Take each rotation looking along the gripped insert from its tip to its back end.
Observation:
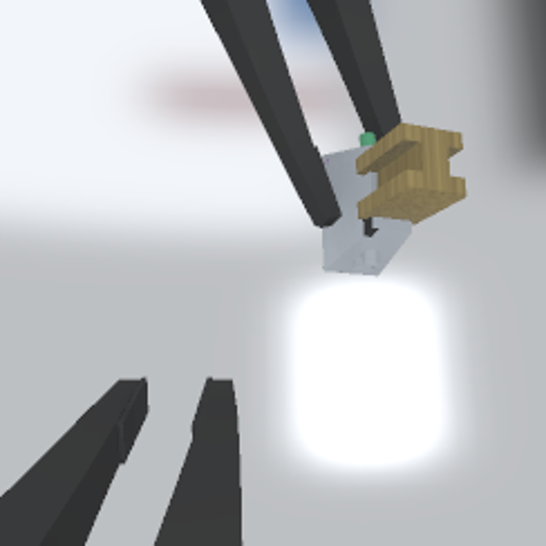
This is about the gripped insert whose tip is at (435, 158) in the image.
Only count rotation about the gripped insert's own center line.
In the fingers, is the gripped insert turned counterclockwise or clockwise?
clockwise
